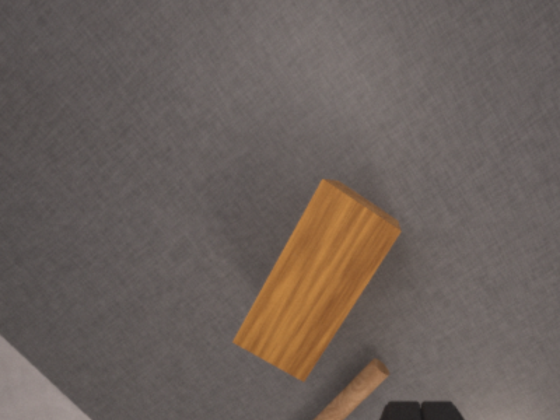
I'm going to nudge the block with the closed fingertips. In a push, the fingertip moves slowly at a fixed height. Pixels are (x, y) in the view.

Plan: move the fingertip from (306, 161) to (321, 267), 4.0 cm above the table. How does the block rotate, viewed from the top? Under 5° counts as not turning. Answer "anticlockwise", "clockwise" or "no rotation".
clockwise
